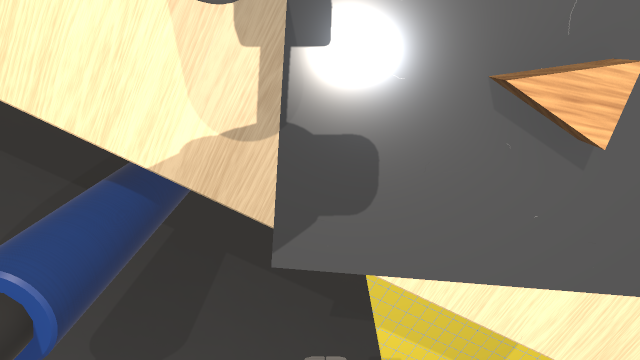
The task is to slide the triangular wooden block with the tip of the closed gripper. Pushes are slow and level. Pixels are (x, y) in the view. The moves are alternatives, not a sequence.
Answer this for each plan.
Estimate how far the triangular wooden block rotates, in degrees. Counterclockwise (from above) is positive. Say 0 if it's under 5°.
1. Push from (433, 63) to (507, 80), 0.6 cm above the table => 0
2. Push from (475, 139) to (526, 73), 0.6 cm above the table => -28
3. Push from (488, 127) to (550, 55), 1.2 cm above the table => -45
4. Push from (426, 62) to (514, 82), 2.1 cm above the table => 0
